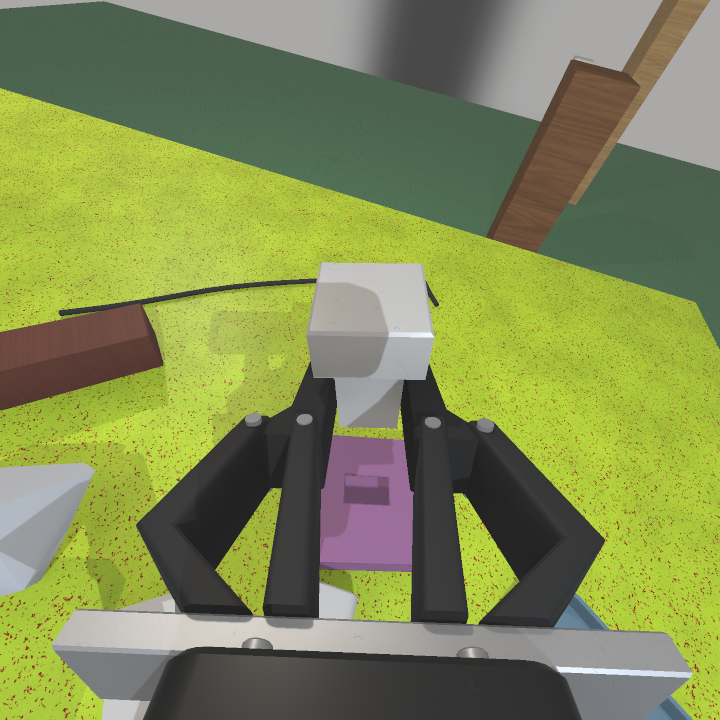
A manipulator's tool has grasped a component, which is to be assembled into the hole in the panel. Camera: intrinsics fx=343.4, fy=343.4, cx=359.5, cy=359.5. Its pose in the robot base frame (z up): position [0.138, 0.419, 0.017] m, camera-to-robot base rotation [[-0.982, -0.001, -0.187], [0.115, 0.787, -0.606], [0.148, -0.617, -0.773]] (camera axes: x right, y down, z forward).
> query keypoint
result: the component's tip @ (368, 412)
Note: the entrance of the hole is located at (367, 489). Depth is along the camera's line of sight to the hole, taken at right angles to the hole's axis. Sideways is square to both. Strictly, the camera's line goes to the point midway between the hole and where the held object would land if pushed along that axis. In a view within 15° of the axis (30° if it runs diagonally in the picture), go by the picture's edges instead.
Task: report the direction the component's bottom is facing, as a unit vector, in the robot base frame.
[-0.15, 0.07, -0.99]
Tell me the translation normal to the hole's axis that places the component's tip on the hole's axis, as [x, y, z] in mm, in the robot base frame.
[-9.4, 14.4, 0.0]
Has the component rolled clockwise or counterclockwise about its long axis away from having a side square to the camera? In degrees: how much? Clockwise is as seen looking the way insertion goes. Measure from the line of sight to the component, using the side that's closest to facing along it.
0 deg
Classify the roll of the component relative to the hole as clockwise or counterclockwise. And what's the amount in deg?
clockwise, 2 deg
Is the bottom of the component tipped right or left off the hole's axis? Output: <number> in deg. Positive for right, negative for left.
9
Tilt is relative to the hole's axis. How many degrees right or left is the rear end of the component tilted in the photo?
9° left.
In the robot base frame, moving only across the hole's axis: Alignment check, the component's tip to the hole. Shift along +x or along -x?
-x
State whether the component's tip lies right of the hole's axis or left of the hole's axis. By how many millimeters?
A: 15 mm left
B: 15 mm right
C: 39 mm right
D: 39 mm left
A
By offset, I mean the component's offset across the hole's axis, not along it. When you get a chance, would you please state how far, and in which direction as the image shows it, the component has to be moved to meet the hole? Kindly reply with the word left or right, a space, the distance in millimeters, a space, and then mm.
right 15 mm
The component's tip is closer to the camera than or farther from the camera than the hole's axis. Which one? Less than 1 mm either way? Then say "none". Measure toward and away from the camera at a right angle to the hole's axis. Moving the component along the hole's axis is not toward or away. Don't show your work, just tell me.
farther
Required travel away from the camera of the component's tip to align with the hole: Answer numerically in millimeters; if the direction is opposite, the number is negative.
-8
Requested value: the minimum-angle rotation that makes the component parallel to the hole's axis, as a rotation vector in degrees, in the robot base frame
[-4, -9, 0]
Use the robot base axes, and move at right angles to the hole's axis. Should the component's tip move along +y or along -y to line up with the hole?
+y
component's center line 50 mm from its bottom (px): (369, 339)
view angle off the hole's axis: 20 deg
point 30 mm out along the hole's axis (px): (376, 471)
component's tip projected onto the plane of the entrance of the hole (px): (350, 467)
